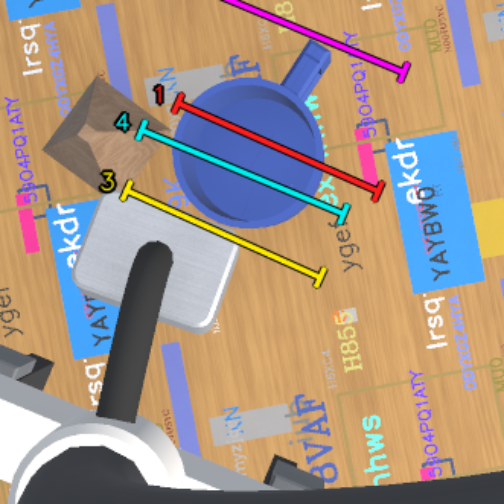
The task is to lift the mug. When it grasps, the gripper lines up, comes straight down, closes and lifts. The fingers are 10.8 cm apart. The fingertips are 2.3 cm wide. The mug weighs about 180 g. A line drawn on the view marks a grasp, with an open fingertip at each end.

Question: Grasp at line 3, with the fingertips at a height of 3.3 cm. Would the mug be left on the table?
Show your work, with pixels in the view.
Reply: Open fingertips: (126, 190) and (320, 277)
Way in: clear.
The fingers overlap it by 4.8 cm from their tips.
They meet a corner or a slope.
That's too steep for friction to hold.
Answer: Yes.
